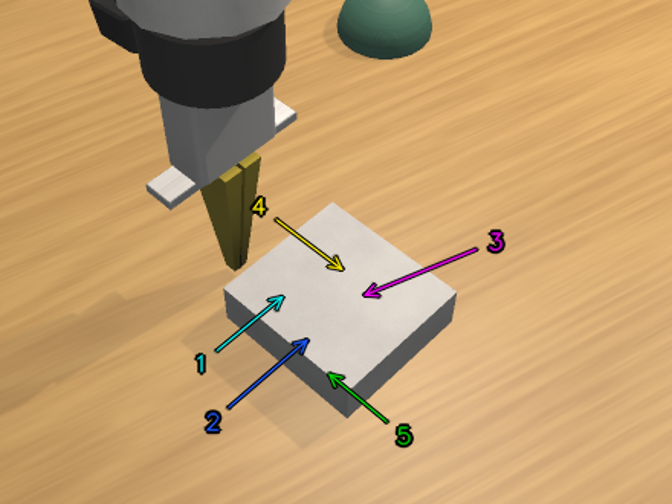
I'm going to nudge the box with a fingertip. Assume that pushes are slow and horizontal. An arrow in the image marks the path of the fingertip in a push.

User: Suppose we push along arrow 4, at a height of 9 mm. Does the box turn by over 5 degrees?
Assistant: Yes.
